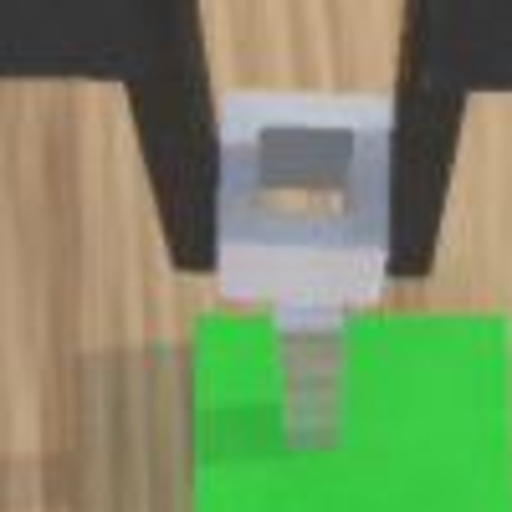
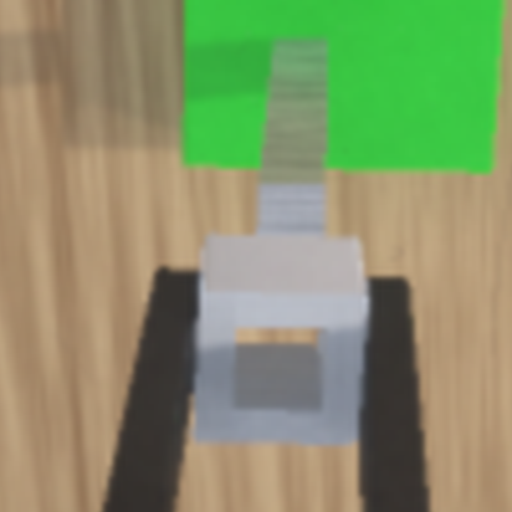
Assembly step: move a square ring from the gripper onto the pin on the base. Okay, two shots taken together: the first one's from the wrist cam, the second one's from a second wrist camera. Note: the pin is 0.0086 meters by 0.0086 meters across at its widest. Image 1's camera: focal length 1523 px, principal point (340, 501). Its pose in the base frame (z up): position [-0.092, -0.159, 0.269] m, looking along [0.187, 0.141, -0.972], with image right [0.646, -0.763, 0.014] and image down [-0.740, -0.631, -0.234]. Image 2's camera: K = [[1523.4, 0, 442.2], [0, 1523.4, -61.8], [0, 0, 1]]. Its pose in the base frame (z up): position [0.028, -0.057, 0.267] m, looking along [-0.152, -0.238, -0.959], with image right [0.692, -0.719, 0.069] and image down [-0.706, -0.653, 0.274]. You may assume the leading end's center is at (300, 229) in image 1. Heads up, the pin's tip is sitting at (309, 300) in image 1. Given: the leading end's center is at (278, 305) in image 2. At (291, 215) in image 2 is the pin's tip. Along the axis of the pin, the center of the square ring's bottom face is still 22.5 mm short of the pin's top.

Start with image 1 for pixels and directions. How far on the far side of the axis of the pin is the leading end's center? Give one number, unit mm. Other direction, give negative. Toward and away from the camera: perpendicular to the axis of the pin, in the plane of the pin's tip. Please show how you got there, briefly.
Image 1: leading end at (300, 229), pin at (309, 300)
Image 2: leading end at (278, 305), pin at (291, 215)
Let g be the gap along the axis, d the offset away from image 1's camera, and s the offset to the right in image 1
s ≈ -0.9 mm
In image 1 it looks 7.9 mm out along the axis: 0.36 g + 0.93 d + 0.01 s = 7.9
In image 2 it looks 10.2 mm out along the axis: 0.44 g - 0.9 d - 0.04 s = 10.2
Solving: g = 22.6 mm, d = -0.2 mm
Answer: -0.2

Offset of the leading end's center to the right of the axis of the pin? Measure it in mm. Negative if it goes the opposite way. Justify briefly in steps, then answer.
Leading end at (300, 229), pin at (309, 300)
Gap along the axis ≈ 22.5 mm
Pushed straight on, it lands at (302, 302)
Its miss has a component of 6.9 px left
Scale that way ≈ 7.91 px/mm
Offset = 6.9 / 7.91 = 0.9 mm
Answer: -0.9

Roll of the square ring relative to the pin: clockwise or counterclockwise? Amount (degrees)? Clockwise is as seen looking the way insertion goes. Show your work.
Across its leading end, its midline runs from (221, 226) to (378, 233)
Matched to the pin, that would run from (221, 228) to (378, 231)
So it's rolled about 2° clockwise
Answer: 2 deg clockwise
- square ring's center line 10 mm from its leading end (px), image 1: (303, 188)
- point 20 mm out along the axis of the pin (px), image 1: (308, 236)
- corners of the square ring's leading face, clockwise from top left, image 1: (225, 155), (379, 162), (377, 305), (218, 298)
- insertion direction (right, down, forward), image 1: [-0.01, 0.23, 0.97]
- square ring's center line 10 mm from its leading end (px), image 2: (279, 349)
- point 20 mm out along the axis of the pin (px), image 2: (286, 292)
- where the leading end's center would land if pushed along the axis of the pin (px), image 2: (284, 217)
